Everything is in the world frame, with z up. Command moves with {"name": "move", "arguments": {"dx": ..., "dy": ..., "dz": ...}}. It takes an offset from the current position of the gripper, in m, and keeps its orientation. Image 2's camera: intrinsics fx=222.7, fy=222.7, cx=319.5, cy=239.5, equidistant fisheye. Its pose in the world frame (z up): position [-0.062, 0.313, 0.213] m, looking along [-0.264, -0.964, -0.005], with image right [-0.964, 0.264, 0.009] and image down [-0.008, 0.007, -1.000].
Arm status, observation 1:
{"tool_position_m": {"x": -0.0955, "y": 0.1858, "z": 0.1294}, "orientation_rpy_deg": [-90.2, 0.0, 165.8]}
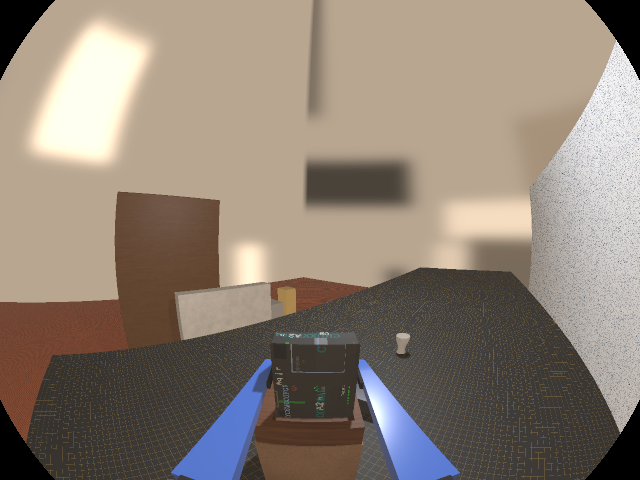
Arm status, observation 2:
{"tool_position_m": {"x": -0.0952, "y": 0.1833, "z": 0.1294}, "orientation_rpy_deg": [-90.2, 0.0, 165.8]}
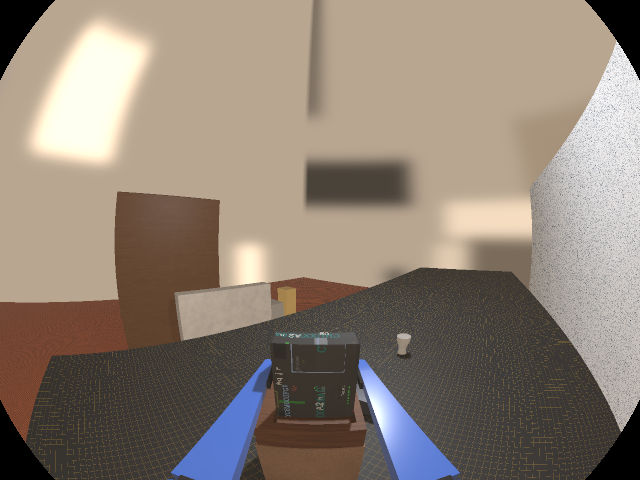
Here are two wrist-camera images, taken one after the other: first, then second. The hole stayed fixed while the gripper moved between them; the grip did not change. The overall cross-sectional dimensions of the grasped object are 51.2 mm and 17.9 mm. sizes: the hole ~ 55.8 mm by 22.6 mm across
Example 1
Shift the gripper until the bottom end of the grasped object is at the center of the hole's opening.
{"name": "move", "arguments": {"dx": 0.0003, "dy": 0.0014, "dz": -0.0026}}
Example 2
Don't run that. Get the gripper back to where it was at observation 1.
{"name": "move", "arguments": {"dx": -0.0003, "dy": 0.0025, "dz": 0.0000}}
